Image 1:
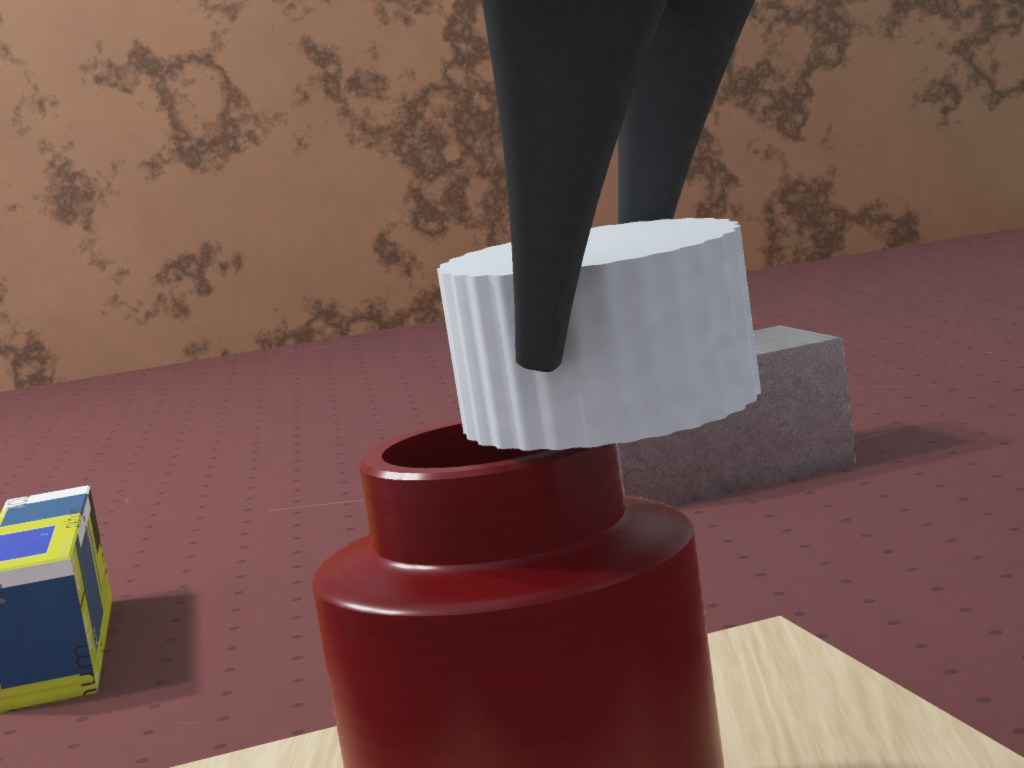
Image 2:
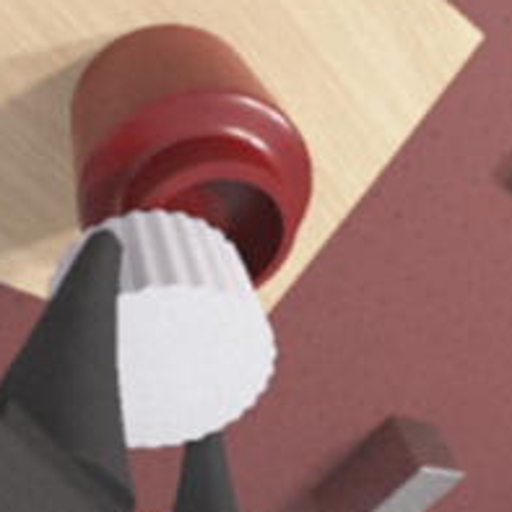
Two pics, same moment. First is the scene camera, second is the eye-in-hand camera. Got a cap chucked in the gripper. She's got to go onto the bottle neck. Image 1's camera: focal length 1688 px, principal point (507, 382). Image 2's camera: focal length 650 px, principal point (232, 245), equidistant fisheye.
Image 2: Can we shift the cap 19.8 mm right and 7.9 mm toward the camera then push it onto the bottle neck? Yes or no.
Yes. It's already straight, so go ahead.
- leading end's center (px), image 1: (611, 408)
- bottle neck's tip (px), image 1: (485, 440)
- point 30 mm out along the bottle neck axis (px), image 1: (458, 261)
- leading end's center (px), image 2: (146, 296)
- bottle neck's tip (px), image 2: (215, 241)
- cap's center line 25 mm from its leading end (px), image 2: (163, 368)
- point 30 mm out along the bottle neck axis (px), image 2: (248, 324)
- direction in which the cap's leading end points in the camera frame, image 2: [-0.24, -0.56, 0.79]
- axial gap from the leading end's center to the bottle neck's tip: 2.7 mm
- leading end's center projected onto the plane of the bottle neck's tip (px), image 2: (145, 289)
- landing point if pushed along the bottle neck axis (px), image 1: (613, 424)
